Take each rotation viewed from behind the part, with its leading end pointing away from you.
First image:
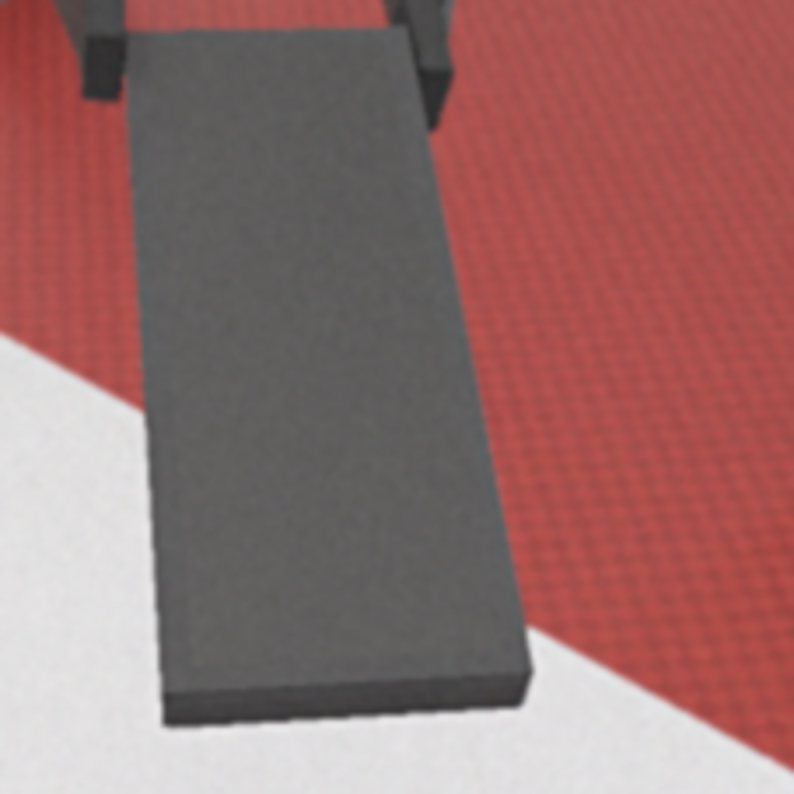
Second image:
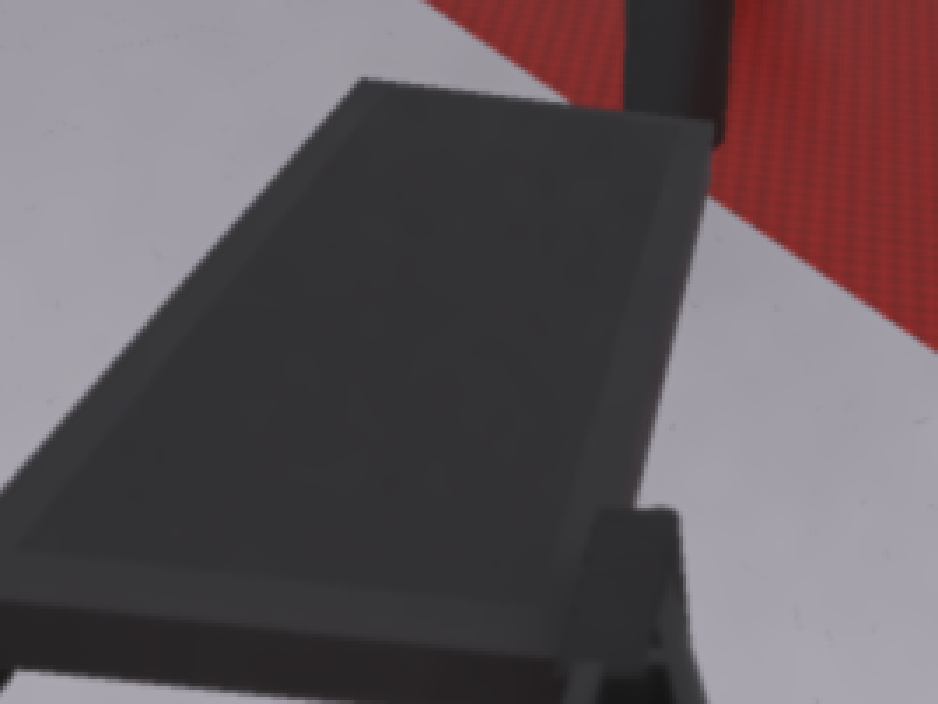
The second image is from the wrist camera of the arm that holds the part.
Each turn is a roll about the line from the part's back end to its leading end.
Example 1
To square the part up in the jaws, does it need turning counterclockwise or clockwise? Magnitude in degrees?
Counterclockwise, 8°
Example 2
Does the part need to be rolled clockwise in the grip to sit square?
No
